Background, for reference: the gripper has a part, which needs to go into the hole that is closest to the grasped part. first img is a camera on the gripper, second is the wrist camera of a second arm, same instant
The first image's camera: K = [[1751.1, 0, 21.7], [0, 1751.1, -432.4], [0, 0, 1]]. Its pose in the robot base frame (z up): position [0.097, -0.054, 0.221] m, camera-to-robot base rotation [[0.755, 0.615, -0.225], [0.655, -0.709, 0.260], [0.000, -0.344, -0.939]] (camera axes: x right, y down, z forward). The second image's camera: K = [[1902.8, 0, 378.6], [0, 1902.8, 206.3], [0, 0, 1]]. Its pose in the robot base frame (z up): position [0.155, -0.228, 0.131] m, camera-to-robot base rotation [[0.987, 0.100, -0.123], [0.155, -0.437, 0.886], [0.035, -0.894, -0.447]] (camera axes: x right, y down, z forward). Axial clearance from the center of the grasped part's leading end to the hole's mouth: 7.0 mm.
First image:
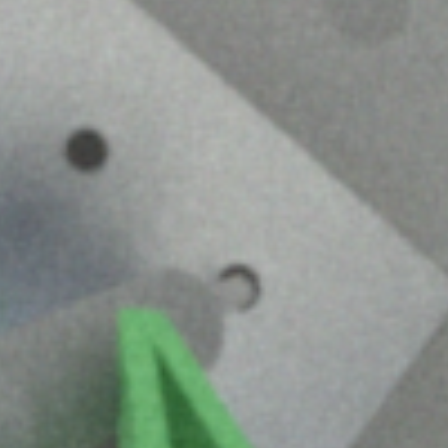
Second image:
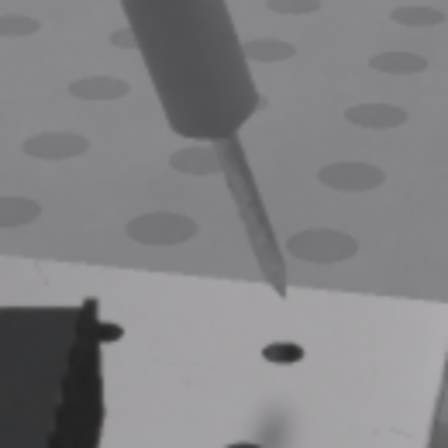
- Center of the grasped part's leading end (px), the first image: (249, 285)
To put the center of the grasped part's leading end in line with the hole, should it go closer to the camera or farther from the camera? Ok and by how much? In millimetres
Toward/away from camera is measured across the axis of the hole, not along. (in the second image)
1 mm closer
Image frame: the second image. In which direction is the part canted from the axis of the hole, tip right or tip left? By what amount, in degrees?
15.6 degrees right
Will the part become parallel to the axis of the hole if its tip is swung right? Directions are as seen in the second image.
No
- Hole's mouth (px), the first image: (238, 287)
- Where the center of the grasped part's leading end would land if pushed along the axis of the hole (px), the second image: (283, 350)
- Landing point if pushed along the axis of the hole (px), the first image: (241, 282)
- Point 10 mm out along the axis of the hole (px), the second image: (284, 276)
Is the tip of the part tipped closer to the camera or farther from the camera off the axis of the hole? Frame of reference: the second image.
Farther
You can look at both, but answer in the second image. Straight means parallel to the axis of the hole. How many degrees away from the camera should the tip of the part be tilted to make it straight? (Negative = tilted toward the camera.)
-15.2°
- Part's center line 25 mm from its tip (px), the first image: (182, 320)
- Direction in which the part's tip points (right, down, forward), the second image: [0.23, 0.72, 0.65]
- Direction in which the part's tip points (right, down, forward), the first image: [0.36, 0.24, 0.90]
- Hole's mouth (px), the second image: (283, 353)
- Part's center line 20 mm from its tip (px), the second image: (235, 166)
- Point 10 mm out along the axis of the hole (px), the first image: (250, 291)
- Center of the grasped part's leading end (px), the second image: (284, 297)
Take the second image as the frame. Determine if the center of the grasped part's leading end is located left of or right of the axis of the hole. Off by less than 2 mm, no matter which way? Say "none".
none
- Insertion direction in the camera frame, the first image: [0.00, 0.34, 0.94]
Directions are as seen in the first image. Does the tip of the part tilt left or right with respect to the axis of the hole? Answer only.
Right
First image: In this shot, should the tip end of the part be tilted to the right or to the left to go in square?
It should be tilted to the left.
